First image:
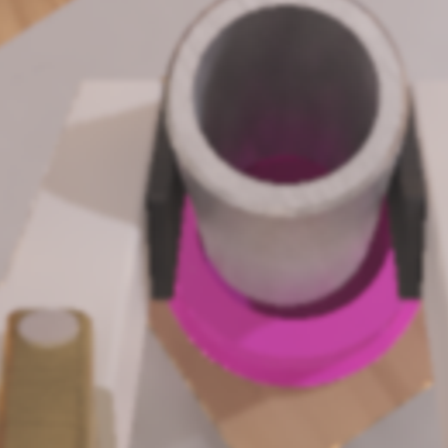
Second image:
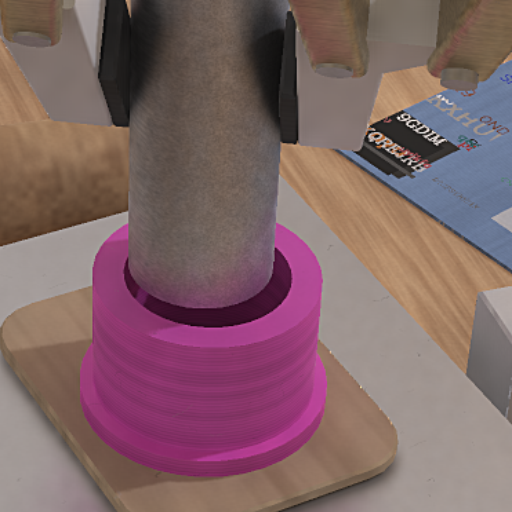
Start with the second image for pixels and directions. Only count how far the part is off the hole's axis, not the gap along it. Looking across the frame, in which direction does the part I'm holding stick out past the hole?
To the left.

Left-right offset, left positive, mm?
1.1 mm
